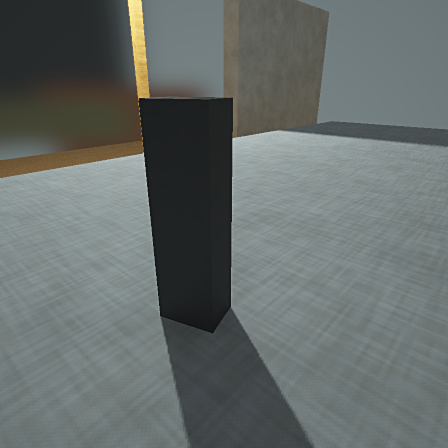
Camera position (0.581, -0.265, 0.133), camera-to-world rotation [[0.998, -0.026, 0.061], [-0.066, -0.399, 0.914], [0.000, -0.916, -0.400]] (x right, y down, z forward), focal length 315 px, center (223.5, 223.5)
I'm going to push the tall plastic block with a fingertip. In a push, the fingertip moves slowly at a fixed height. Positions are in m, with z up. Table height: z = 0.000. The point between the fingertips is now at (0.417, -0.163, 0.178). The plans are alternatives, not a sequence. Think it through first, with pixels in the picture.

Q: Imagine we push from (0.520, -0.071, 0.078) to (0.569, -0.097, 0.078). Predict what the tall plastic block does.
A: Center of mass: (192, 219)
Path: (104, 182) to (181, 194)
The push is 0.078 m up, and the edge of the base is 0.018 m past the center of mass.
Tipping takes table friction over about 0.2, and most tables have more.
Answer: It starts to tip over.

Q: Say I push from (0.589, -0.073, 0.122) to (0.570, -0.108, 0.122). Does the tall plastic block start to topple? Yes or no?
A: Center of mass: (192, 219)
Path: (214, 107) to (178, 111)
The push is 0.122 m up, and the edge of the base is 0.014 m past the center of mass.
Tipping takes table friction over about 0.1, and most tables have more.
Answer: Yes
